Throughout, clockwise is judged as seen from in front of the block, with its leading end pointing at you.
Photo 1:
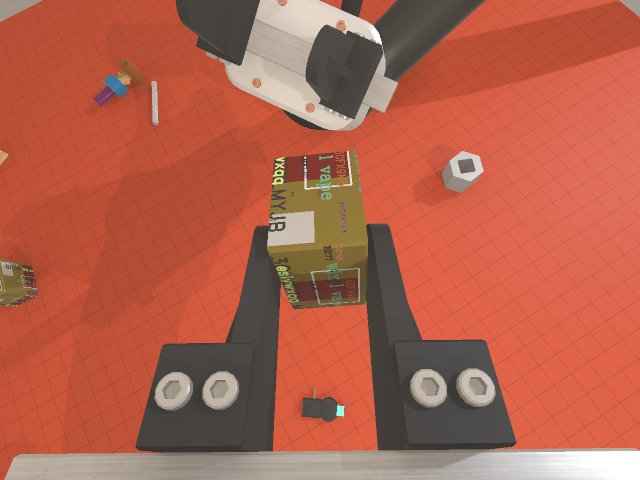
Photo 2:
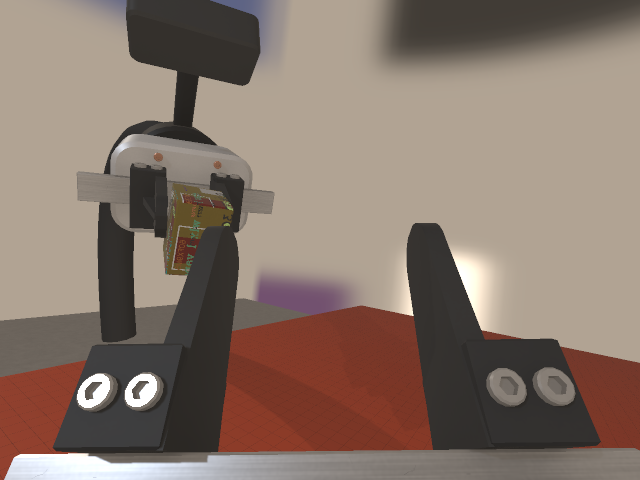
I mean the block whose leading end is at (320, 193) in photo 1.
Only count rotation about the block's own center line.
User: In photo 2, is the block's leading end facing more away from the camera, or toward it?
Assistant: toward
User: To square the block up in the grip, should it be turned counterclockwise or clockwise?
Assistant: counterclockwise
